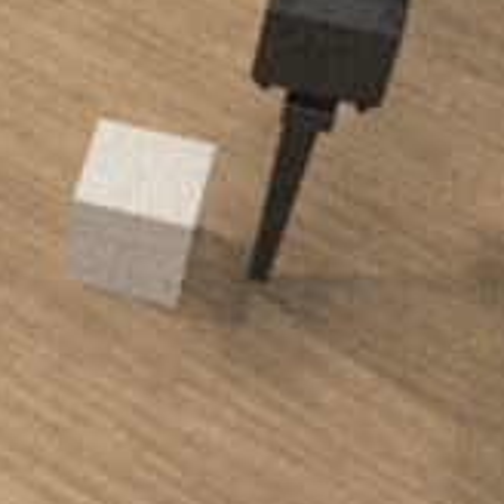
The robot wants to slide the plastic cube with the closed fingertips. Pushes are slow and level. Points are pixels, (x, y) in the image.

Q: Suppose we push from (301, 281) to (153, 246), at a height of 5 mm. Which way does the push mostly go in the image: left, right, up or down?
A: left

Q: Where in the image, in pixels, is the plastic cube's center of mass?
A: (137, 212)

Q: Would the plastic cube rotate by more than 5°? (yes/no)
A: no
